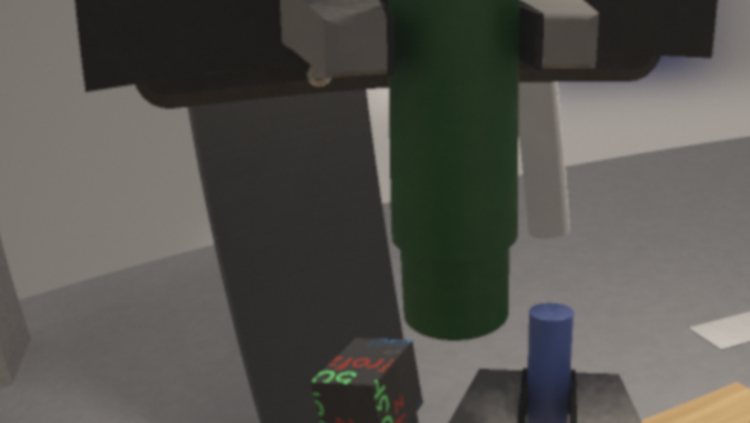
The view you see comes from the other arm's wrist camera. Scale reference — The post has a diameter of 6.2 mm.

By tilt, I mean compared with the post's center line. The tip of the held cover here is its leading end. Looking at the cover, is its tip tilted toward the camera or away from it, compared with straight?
away

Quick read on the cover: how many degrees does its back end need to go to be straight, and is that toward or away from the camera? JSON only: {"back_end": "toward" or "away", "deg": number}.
{"back_end": "away", "deg": 6}

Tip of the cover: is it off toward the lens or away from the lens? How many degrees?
Away from the lens, 6°

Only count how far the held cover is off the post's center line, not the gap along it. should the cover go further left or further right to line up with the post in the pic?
further right

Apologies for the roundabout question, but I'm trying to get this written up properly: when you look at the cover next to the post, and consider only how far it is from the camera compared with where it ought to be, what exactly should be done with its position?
Move it farther from the camera
